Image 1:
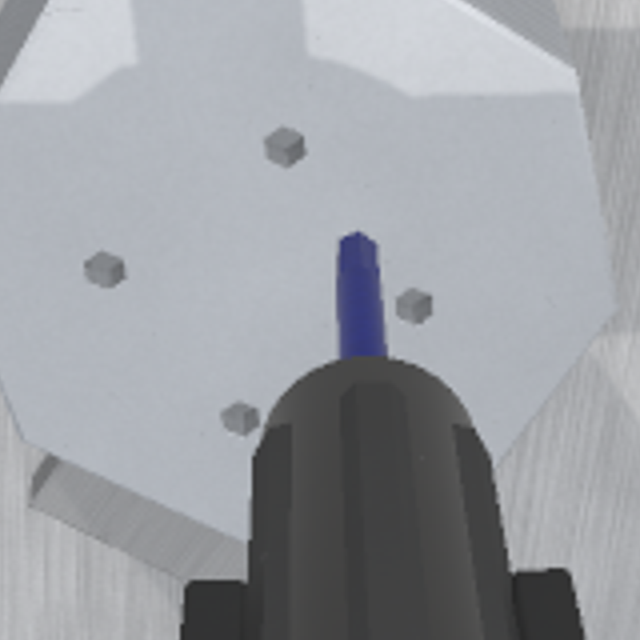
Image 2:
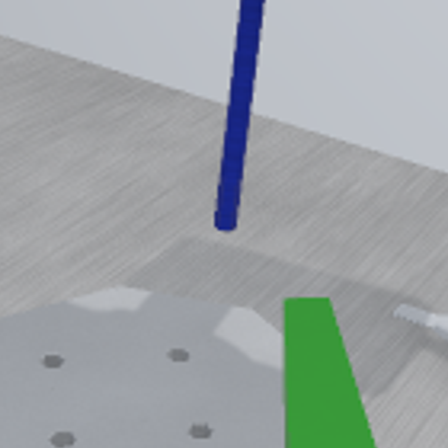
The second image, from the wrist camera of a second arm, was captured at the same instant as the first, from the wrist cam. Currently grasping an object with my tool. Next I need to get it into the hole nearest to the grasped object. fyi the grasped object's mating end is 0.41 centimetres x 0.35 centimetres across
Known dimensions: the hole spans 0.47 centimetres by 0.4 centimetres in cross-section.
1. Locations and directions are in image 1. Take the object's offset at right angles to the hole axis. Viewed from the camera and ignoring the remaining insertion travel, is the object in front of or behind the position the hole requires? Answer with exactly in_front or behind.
in_front

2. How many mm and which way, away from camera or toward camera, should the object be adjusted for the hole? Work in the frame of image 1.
2.5 mm away from the camera.

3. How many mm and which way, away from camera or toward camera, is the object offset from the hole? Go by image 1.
2.5 mm toward the camera.

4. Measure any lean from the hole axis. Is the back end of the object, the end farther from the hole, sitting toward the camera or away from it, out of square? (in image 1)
Toward the camera

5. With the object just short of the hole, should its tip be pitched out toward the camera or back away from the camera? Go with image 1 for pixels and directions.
Out toward the camera

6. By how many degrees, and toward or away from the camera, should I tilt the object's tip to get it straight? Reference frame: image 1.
9 degrees, toward the camera.

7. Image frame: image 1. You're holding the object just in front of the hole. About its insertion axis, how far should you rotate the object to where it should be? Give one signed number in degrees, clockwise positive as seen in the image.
-14°

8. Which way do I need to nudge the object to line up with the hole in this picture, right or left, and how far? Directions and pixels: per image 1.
Left, 6.1 mm

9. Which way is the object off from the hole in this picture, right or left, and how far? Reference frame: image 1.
Right, 6.1 mm
